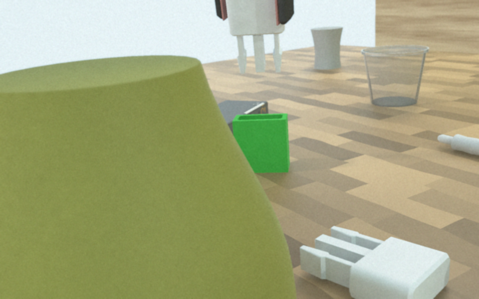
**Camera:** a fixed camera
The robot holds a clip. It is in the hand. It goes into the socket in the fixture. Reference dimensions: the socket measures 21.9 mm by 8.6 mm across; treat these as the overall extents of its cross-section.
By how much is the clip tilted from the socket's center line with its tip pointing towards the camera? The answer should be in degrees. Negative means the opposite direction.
-17.6
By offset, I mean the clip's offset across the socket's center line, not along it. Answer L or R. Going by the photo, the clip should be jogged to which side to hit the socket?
L
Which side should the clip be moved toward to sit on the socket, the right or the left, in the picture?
left
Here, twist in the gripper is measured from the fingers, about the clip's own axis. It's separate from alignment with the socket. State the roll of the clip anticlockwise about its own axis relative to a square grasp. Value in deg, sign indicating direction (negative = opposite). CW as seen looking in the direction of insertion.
20.6
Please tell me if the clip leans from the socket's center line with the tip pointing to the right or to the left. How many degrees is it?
Right, 1.4°
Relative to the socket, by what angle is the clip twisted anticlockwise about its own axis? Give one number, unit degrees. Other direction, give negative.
1.4
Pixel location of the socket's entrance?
(260, 117)
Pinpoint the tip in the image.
(261, 69)
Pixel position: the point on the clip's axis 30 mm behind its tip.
(255, 8)
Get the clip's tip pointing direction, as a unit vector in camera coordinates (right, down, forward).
[0.10, 0.82, 0.57]
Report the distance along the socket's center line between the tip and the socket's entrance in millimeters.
23.8 mm
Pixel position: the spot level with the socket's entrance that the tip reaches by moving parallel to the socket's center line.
(263, 117)
